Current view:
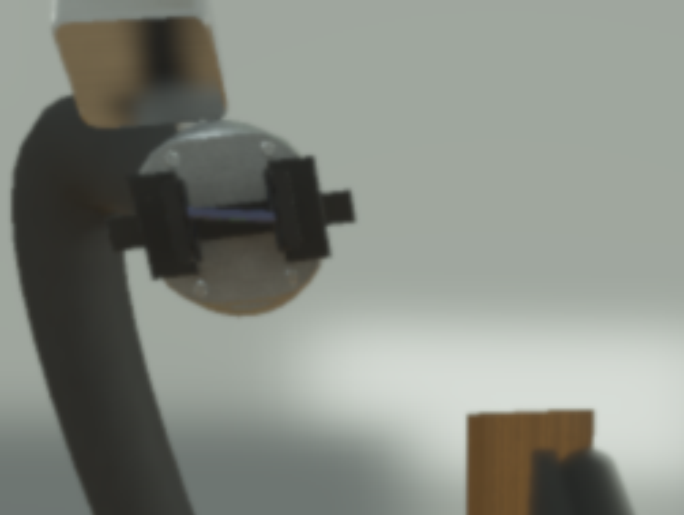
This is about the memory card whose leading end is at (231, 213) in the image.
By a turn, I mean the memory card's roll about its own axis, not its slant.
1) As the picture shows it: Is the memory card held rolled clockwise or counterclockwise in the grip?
Clockwise
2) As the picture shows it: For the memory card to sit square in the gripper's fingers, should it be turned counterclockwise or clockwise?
Counterclockwise
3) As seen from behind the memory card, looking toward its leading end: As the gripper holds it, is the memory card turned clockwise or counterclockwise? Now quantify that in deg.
9.3° counterclockwise
